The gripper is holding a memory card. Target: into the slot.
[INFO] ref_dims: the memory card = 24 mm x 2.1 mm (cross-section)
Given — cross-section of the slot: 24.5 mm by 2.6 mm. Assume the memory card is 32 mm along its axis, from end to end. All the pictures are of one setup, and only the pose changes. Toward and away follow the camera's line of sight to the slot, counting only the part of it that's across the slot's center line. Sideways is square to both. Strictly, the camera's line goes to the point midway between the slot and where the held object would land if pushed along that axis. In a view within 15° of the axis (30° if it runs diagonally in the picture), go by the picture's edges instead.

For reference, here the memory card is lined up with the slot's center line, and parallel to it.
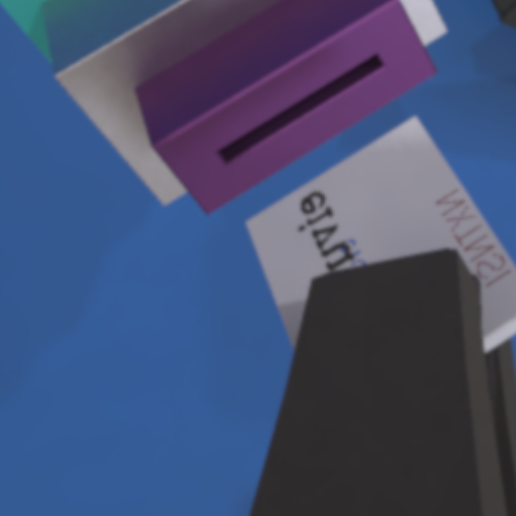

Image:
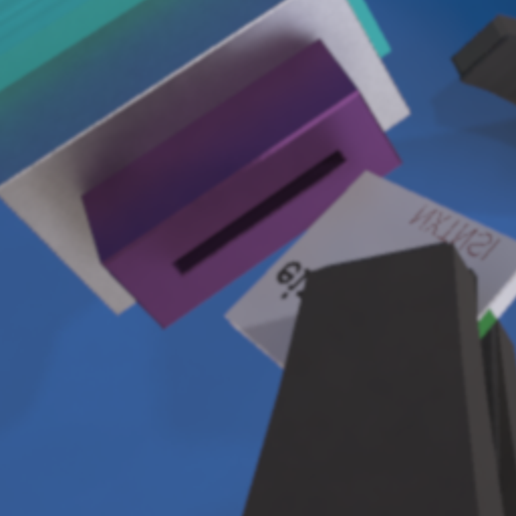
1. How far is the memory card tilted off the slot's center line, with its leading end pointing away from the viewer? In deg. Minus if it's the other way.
14
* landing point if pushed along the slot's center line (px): [284, 213]
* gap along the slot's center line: 6 mm

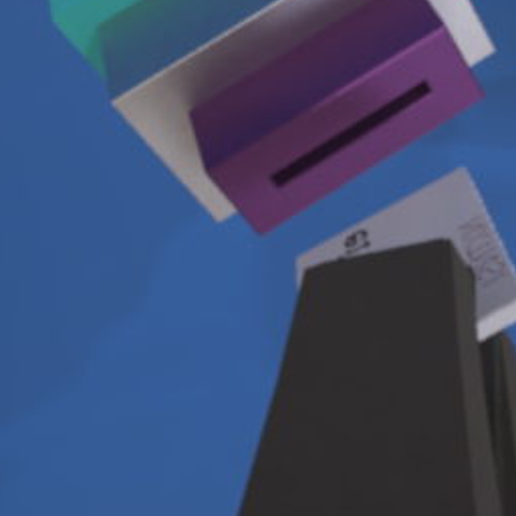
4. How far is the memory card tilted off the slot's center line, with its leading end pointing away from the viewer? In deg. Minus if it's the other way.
21
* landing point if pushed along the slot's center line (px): [353, 154]
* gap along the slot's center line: 13 mm

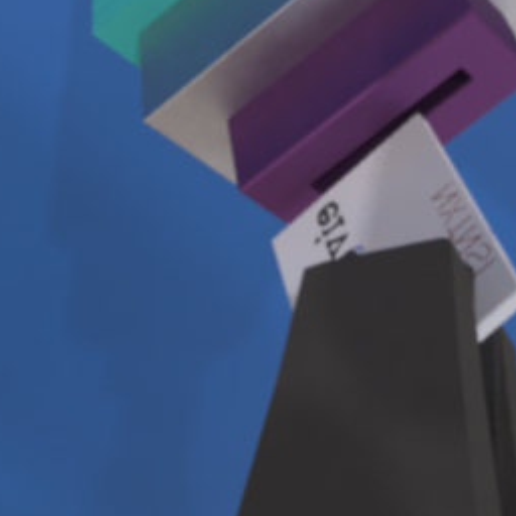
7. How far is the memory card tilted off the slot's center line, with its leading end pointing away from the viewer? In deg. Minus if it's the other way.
6
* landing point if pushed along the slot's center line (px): [346, 170]
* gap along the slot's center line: 2 mm

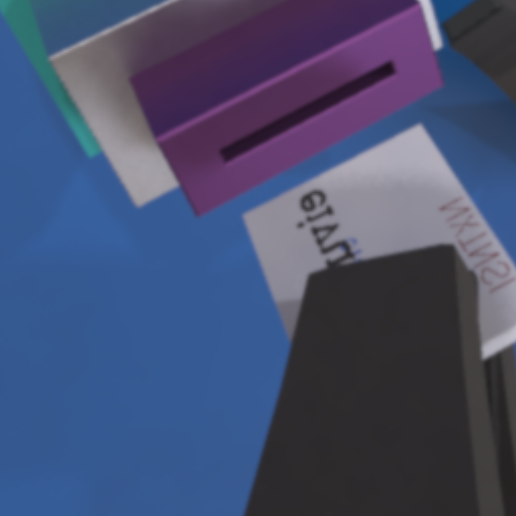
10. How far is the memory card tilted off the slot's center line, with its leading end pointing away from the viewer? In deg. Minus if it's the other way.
3
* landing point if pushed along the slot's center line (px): [308, 130]
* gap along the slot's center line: 9 mm

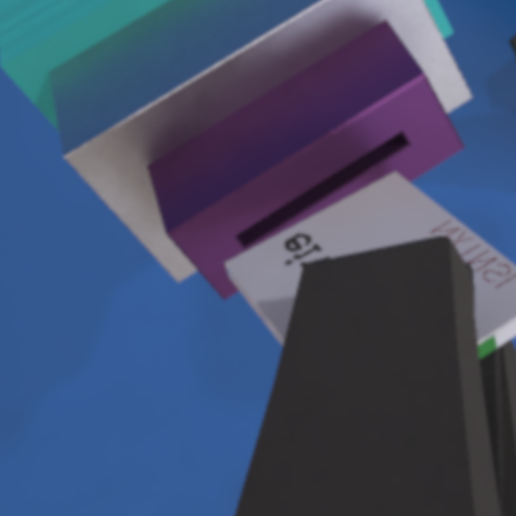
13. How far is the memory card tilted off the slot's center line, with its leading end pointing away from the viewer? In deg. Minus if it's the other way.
9
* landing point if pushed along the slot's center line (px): [305, 201]
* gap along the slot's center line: 4 mm

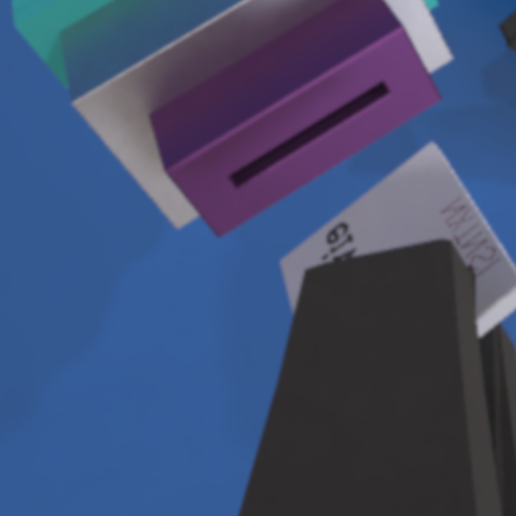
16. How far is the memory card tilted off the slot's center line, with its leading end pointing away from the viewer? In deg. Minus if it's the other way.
13
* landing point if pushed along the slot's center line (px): [324, 134]
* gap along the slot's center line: 16 mm

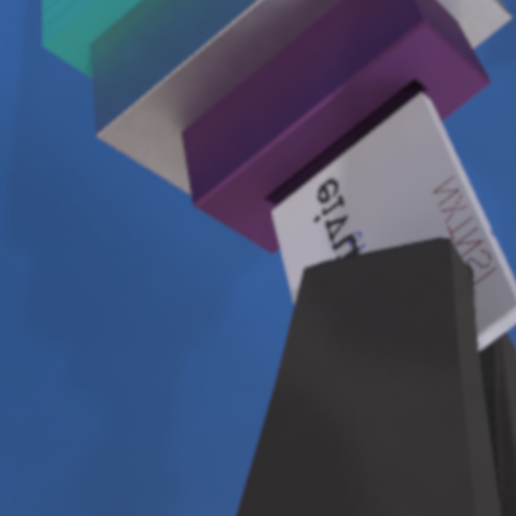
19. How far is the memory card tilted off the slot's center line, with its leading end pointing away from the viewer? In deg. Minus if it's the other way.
0
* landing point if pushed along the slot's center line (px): [346, 144]
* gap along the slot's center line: 2 mm
